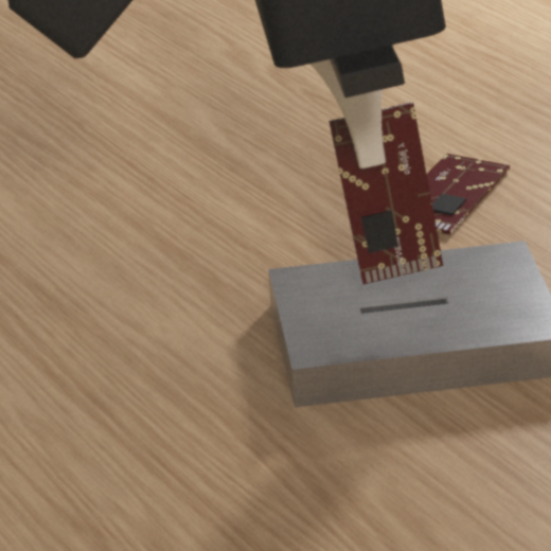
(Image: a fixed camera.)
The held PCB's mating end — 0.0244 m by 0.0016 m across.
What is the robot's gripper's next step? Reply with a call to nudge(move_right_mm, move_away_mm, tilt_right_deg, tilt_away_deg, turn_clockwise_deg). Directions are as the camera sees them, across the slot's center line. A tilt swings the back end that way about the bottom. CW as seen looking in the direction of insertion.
nudge(0.0, 4.8, 9, -5, -1)
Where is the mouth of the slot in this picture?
(403, 305)
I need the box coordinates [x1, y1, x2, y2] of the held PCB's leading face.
[362, 264, 443, 285]
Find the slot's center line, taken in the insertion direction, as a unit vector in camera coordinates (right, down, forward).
[0.04, 0.83, 0.55]
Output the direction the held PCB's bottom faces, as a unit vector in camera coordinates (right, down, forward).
[0.20, 0.86, 0.47]
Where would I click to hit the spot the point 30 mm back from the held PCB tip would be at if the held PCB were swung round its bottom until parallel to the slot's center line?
(400, 184)
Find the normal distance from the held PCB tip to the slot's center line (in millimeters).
5 mm
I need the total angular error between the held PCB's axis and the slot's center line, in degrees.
10°
